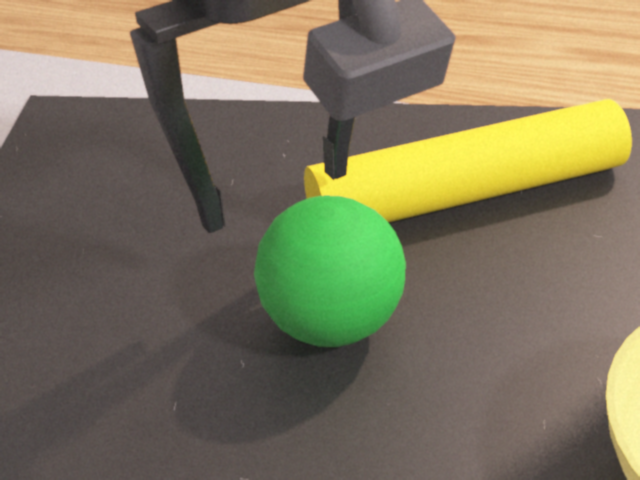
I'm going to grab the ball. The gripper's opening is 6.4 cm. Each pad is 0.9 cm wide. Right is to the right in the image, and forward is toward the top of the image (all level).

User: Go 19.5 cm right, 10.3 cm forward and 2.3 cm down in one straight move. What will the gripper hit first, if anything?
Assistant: The plastic rod
